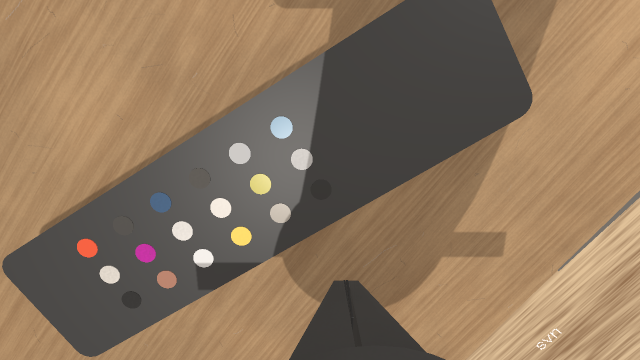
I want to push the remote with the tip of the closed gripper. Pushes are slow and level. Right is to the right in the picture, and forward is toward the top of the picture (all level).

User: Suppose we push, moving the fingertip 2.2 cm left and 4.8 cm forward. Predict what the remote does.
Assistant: It slides, and turns counterclockwise by about 15° (seen from above).

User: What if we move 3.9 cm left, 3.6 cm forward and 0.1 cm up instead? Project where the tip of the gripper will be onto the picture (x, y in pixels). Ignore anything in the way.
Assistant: (237, 196)

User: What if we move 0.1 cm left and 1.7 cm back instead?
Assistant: (342, 323)

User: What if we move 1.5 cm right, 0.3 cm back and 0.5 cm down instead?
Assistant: (383, 286)

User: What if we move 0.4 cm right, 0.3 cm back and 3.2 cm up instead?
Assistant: (367, 355)
